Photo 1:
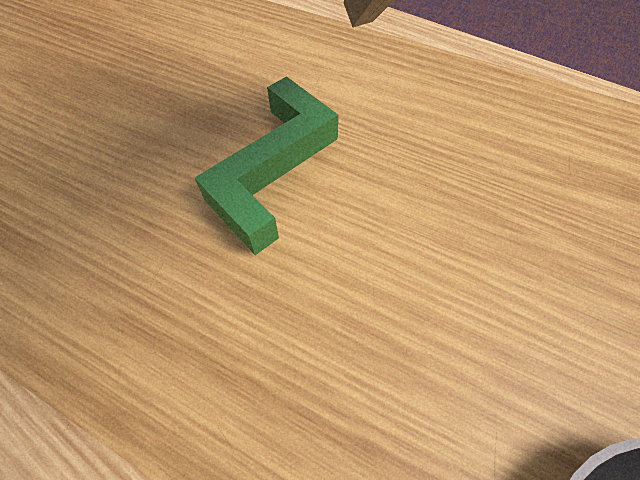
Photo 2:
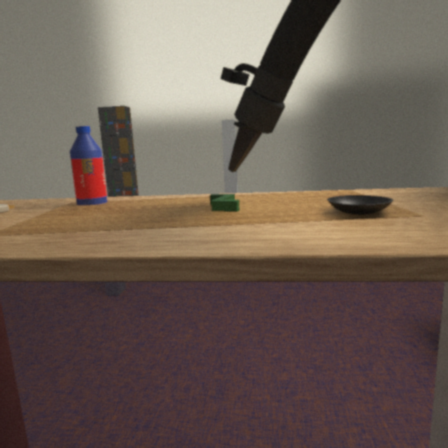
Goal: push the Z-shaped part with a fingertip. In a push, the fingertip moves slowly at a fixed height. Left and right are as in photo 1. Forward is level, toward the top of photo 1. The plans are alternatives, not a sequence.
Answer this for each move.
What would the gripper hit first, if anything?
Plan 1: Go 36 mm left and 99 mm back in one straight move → Nothing
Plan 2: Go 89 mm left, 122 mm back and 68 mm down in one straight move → The Z-shaped part
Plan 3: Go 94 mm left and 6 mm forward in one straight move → Nothing
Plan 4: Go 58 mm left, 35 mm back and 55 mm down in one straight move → The Z-shaped part
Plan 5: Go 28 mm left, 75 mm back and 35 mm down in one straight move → Nothing
